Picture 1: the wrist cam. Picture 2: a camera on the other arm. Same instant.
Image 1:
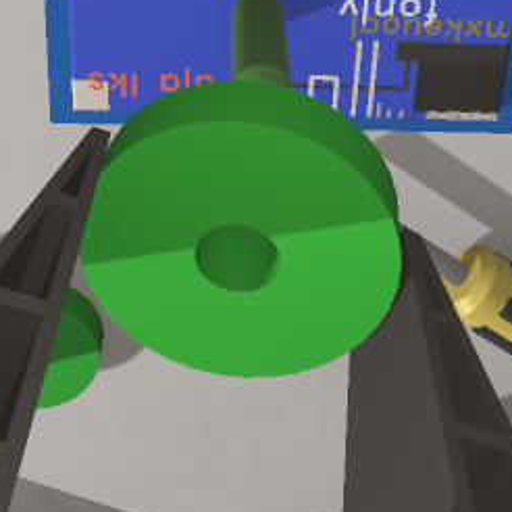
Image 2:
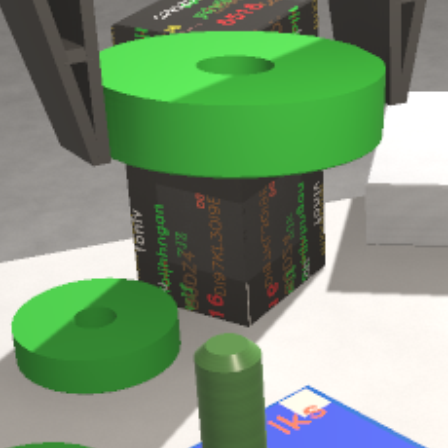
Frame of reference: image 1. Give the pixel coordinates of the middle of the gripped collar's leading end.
[246, 210]
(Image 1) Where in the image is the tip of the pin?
[261, 96]
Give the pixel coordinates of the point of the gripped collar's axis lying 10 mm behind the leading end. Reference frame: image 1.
[237, 258]
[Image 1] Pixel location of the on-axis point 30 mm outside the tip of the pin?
[266, 196]
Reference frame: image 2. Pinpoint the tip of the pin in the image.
[226, 344]
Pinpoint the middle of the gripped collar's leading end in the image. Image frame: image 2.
[235, 133]
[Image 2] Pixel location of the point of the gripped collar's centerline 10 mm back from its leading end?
[235, 66]
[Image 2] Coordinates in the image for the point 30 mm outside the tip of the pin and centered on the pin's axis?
[214, 172]
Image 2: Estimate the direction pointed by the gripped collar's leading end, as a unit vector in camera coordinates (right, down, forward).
[0.00, 0.88, 0.47]
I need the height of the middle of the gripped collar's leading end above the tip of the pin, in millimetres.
35.6 mm
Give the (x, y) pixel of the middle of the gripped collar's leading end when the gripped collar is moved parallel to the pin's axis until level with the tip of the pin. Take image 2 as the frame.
[248, 340]
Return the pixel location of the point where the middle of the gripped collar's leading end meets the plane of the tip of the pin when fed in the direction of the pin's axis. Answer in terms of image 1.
[244, 88]
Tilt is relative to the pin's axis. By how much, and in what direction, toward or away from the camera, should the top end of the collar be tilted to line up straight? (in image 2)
6.6° toward the camera
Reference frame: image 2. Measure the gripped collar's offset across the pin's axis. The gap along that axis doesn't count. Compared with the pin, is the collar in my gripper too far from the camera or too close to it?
It's too far from the camera.
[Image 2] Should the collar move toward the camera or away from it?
toward
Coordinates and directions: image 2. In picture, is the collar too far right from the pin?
Yes
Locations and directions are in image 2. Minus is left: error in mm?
3.5 mm
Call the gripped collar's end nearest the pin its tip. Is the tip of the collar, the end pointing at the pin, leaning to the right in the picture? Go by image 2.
No
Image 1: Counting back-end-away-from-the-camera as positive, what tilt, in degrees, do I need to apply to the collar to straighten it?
-2.2 degrees
